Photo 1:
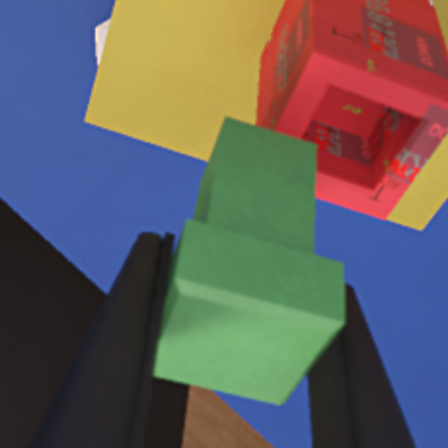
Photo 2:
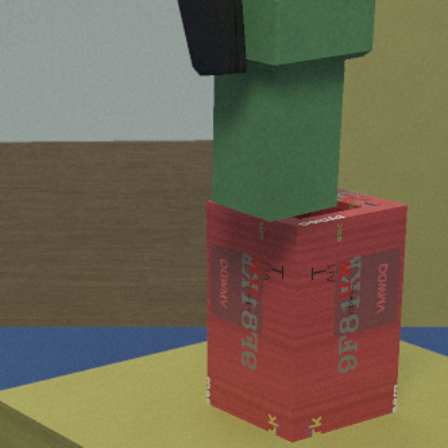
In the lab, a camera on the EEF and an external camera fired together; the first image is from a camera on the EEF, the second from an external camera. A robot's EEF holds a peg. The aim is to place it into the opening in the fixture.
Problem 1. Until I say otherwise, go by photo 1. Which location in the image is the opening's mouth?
(353,144)

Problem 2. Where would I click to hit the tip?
(256,164)

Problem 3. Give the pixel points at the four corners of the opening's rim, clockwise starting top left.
(329,88), (422,122), (374,194), (287,165)

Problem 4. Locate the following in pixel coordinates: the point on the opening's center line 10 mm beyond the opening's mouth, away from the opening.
(357,189)

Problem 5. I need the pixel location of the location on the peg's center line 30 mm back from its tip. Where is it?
(237,332)

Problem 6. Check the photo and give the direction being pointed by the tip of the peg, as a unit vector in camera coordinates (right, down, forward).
[0.07, -0.73, 0.68]

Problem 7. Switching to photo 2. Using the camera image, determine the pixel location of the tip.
(273,204)

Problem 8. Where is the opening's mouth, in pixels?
(305,203)

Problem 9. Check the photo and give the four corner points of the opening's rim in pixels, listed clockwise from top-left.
(242,201), (310,189), (369,204), (300,217)

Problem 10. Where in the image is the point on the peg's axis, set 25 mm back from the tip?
(280,37)

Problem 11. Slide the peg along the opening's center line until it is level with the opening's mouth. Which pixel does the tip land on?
(273,222)

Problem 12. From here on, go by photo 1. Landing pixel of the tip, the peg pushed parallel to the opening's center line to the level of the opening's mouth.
(257,152)

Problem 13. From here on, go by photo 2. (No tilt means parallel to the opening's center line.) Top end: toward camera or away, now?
toward

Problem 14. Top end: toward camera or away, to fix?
away

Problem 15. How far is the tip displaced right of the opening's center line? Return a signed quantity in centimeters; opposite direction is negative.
-0.51

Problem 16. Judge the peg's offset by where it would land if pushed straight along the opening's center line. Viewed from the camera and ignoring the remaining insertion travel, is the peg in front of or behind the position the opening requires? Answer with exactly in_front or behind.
in_front

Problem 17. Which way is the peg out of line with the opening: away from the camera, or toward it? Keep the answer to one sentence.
It is out of line toward the camera.

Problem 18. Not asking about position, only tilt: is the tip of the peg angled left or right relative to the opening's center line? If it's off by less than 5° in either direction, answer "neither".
neither

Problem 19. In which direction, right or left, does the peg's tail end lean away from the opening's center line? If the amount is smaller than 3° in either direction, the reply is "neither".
neither
